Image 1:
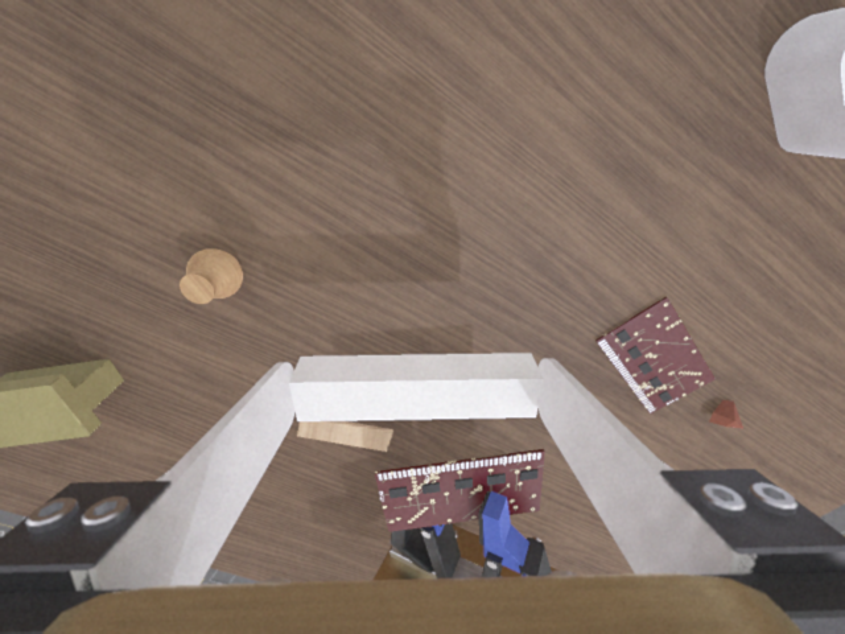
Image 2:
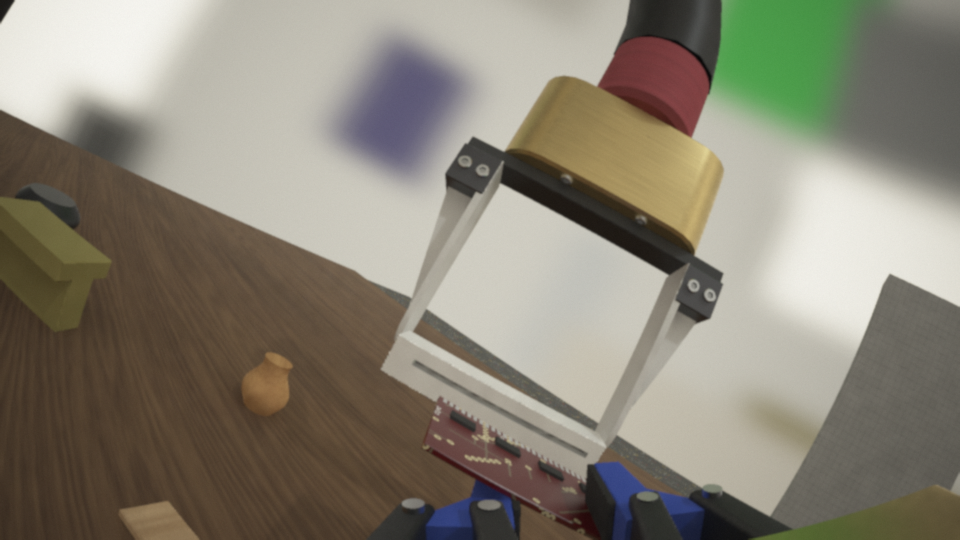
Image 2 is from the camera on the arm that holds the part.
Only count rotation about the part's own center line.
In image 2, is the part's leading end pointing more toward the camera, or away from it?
Away
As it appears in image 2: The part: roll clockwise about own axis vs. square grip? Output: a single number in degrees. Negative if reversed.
+32.0
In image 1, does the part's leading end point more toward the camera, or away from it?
Toward
